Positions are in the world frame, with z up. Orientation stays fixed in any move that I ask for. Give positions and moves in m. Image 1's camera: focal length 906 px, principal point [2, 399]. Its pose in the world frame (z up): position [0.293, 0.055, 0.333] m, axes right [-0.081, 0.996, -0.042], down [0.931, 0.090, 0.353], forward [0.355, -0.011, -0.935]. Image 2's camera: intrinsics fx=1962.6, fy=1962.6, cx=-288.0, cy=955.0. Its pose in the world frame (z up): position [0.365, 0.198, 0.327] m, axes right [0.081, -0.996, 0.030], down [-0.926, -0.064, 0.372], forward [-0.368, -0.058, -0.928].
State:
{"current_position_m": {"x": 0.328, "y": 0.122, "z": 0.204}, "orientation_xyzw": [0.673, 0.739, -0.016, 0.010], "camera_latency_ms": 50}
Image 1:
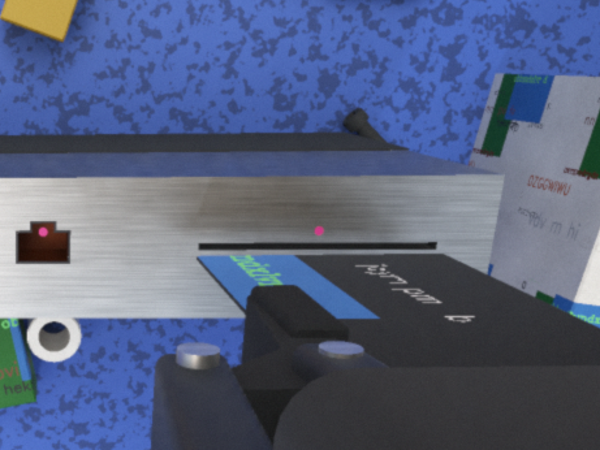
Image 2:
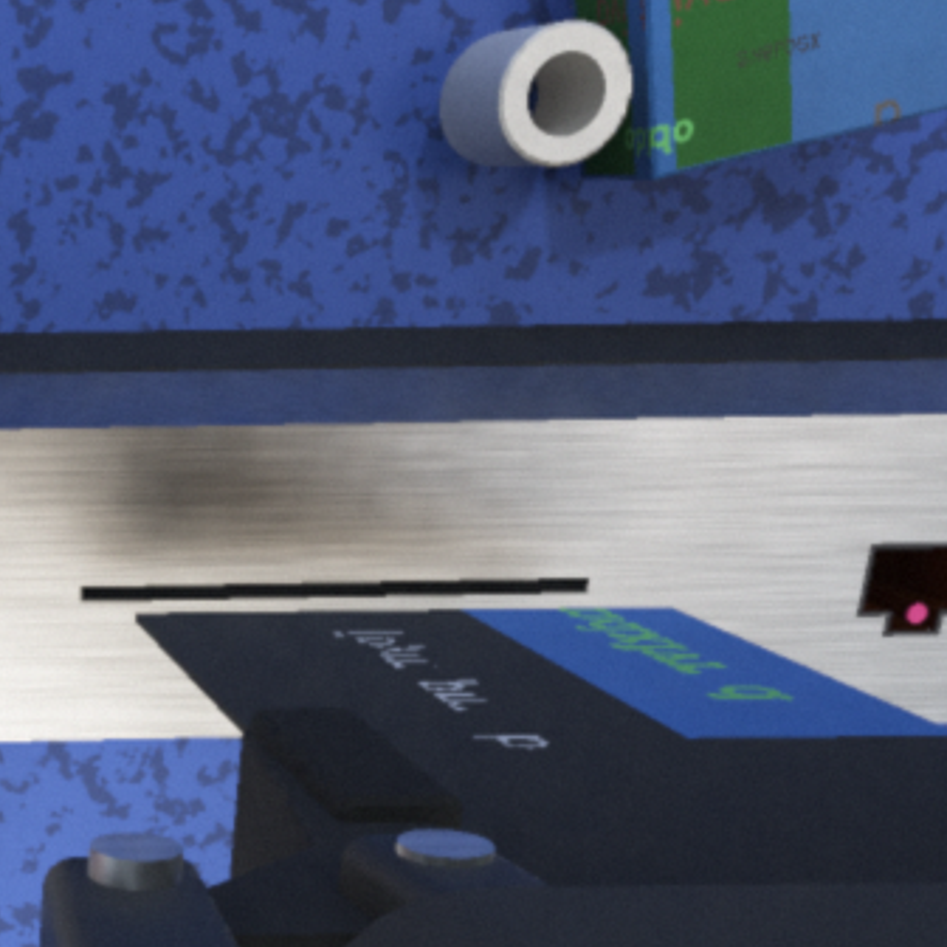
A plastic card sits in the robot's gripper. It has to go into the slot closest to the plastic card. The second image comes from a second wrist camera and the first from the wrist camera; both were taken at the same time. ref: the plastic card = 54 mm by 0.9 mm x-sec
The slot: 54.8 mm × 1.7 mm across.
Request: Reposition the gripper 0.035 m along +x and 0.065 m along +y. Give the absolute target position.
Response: {"x": 0.363, "y": 0.187, "z": 0.204}
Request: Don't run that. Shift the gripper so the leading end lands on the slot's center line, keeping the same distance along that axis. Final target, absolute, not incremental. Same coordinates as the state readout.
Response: {"x": 0.328, "y": 0.125, "z": 0.204}
